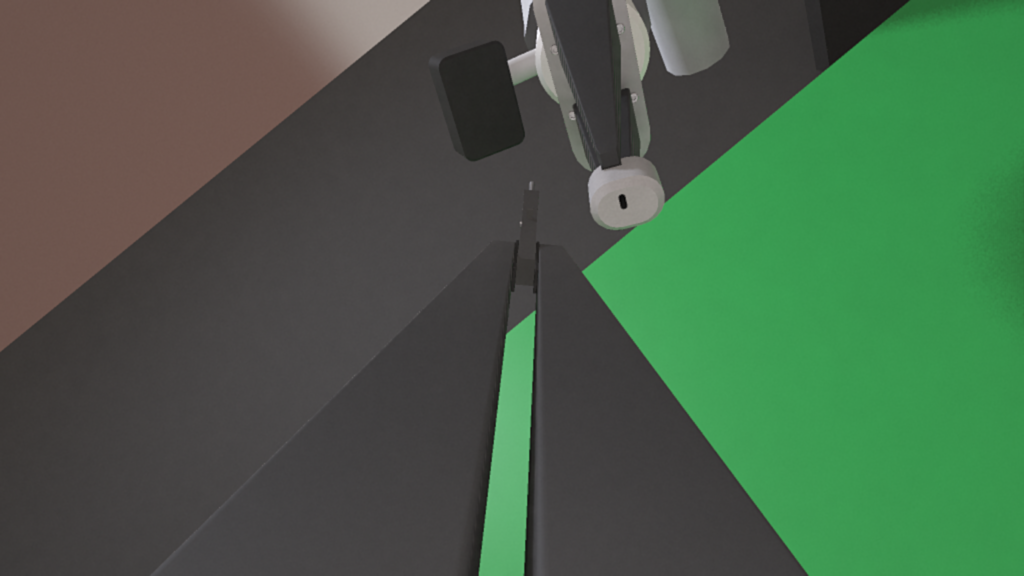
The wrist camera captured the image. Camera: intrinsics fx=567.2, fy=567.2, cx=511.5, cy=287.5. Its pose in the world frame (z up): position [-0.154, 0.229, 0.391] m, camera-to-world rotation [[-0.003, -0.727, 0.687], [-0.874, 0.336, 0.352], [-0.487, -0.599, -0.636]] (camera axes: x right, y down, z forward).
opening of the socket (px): (622, 201)
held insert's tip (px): (531, 188)
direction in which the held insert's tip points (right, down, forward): [0.06, -0.59, 0.80]
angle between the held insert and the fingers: 9.0 degrees
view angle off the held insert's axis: 26.3 degrees
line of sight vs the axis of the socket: 28.4 degrees

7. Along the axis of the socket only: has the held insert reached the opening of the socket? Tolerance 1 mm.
yes
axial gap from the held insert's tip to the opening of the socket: 0.2 mm
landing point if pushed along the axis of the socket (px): (531, 187)
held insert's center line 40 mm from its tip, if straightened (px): (526, 262)

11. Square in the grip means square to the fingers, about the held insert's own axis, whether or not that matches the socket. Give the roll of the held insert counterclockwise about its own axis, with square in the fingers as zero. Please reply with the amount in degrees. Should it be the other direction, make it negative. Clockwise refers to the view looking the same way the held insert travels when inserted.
0.0

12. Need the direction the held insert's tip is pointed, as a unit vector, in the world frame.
[0.98, 0.03, -0.19]

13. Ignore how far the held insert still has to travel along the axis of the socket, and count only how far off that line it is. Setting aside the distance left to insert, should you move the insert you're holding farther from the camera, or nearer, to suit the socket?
Farther

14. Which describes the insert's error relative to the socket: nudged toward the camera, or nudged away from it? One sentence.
It's nudged toward the camera.

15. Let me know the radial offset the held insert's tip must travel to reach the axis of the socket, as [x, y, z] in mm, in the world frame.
[-2.5, -22.3, -16.2]

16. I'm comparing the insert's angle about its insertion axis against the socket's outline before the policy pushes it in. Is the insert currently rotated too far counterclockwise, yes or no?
No.

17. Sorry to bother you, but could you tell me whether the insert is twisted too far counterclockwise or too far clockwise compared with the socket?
Clockwise

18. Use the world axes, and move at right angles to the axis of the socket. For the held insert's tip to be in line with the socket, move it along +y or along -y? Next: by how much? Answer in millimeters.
-y, 22.3 mm

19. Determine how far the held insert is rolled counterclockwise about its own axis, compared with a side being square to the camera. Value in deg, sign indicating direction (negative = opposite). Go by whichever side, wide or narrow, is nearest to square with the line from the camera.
0.0

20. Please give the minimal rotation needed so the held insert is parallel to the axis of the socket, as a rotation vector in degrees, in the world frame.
[0, 0, 0]
